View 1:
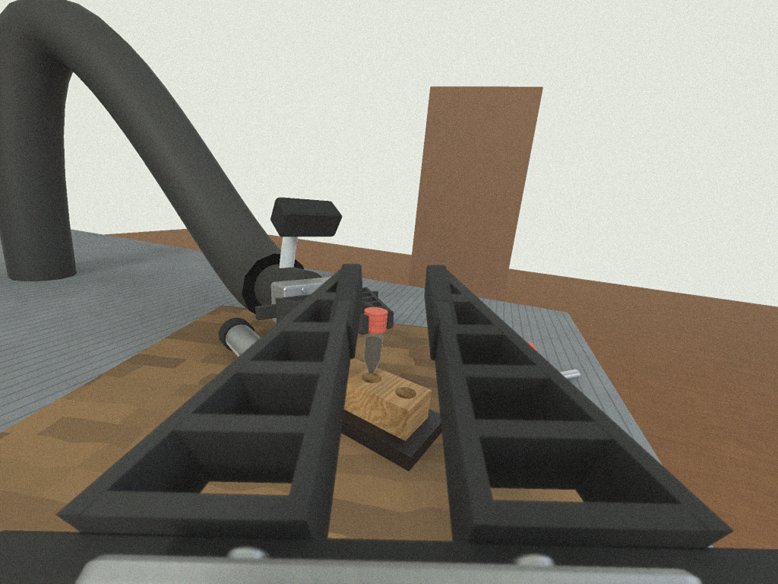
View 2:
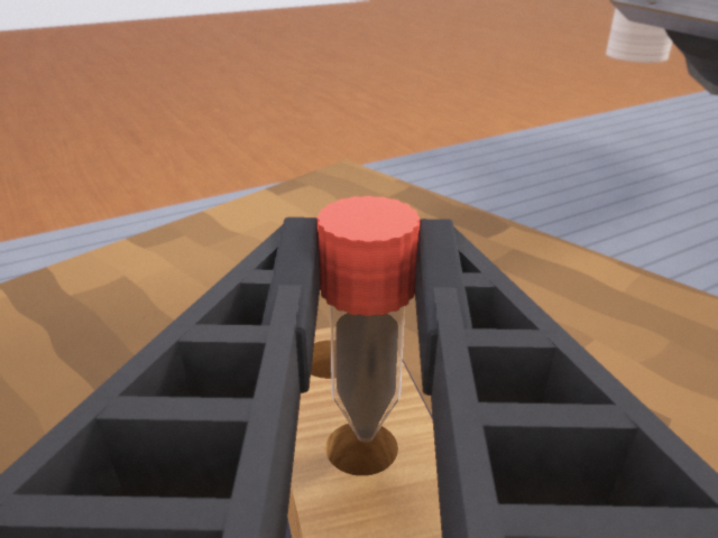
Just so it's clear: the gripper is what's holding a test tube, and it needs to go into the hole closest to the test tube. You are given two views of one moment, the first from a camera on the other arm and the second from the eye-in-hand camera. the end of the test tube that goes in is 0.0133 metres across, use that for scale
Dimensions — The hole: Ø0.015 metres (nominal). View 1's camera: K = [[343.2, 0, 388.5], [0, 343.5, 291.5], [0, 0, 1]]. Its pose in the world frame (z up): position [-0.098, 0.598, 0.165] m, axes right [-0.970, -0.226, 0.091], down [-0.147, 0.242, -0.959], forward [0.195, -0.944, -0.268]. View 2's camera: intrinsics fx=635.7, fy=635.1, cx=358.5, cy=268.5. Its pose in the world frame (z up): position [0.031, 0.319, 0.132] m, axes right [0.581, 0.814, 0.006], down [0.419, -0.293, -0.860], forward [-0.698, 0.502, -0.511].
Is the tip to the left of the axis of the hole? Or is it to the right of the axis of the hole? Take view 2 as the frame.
Right
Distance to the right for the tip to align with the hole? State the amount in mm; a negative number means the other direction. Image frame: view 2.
-0.7
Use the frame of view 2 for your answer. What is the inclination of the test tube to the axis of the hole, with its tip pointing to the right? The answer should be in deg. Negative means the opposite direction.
0.1
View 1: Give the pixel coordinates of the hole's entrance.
(371, 377)
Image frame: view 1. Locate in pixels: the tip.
(370, 373)
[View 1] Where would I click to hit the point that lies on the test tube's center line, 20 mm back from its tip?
(372, 349)
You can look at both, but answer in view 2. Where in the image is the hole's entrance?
(361, 447)
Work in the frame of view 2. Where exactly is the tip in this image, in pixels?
(365, 436)
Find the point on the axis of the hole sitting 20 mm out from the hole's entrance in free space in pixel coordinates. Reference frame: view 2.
(362, 372)
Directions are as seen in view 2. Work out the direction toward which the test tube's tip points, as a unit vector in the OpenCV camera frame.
[0.00, 0.86, 0.51]
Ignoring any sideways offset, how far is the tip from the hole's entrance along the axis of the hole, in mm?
3.5 mm
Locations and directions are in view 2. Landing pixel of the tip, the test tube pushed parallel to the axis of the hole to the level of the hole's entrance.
(365, 448)
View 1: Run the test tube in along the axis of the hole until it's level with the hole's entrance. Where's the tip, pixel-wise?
(370, 377)
